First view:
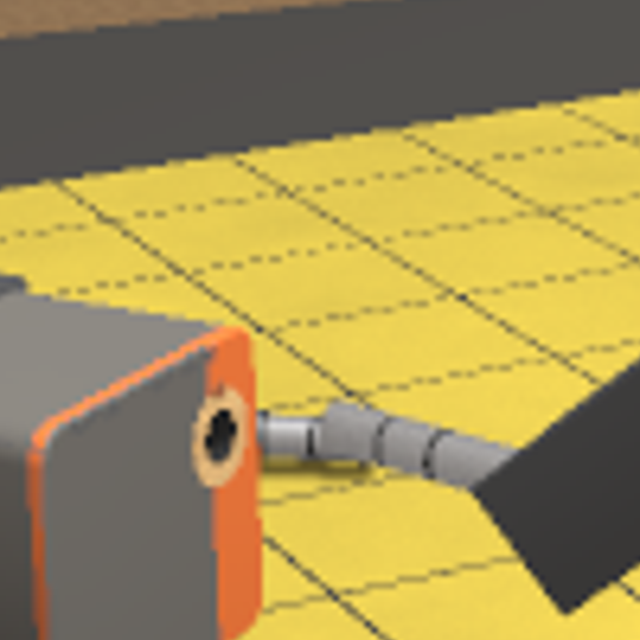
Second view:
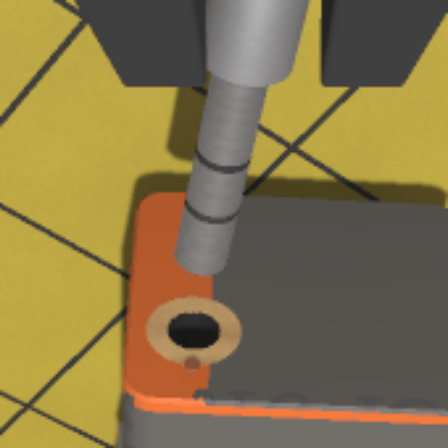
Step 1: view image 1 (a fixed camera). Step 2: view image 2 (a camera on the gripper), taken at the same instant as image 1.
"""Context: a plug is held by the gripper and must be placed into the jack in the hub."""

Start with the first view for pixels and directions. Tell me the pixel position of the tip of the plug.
(329, 424)

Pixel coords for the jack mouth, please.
(220, 437)

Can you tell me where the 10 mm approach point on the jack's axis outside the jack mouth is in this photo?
(289, 449)

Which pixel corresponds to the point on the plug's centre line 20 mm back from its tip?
(463, 461)

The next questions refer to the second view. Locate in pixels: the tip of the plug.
(199, 263)

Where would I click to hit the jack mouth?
(193, 330)

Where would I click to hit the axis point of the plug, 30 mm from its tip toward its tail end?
(245, 56)

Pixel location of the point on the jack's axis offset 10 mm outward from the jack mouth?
(196, 274)

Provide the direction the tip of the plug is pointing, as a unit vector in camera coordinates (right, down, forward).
[-0.17, 0.66, 0.73]

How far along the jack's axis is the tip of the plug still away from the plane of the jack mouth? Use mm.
16 mm

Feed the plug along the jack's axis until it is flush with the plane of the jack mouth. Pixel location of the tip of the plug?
(194, 354)

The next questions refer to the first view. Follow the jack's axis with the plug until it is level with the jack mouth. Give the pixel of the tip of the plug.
(218, 404)

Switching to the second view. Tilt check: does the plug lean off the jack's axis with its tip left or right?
left

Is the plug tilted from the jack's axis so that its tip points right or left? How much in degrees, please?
left, 7°

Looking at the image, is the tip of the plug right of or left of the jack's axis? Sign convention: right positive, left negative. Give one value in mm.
0

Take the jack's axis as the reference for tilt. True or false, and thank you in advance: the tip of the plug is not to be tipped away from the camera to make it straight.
False

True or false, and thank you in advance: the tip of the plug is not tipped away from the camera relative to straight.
True

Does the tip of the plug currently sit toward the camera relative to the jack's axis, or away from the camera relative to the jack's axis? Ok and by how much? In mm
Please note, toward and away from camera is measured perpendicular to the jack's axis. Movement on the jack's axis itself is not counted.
toward, 4 mm

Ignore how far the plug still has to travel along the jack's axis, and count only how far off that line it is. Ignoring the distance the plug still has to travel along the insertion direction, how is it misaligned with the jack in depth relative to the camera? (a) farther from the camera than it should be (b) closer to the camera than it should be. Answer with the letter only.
b

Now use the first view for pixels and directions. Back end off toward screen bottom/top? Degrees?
Toward screen bottom, 5°
